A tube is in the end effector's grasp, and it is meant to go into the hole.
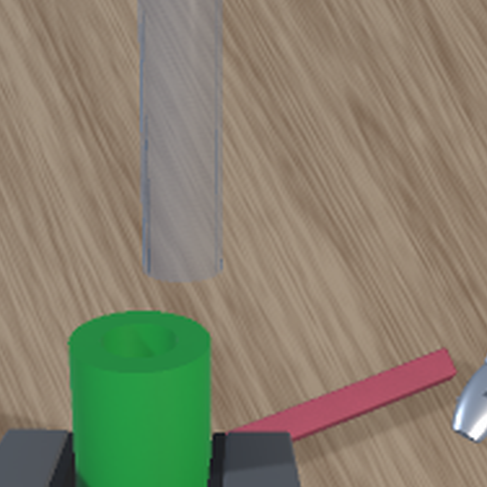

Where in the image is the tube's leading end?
[182, 269]
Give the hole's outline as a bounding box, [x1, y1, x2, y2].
[100, 323, 178, 357]
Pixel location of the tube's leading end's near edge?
[183, 282]
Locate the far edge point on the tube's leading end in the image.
[181, 257]
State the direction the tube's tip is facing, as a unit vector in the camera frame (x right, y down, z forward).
[0.00, 0.96, 0.26]
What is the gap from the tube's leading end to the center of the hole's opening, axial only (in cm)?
1.1
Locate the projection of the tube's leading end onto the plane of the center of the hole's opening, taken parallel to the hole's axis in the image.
[184, 370]
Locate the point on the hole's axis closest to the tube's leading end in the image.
[136, 243]
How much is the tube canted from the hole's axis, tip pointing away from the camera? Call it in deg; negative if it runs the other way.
-5
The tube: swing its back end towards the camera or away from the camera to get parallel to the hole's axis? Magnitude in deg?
5 degrees towards
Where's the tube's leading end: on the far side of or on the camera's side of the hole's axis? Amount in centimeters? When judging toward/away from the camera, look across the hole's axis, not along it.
0.7 cm to the camera's side
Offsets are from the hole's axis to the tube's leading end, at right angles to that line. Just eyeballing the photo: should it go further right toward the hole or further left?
It should go further left.
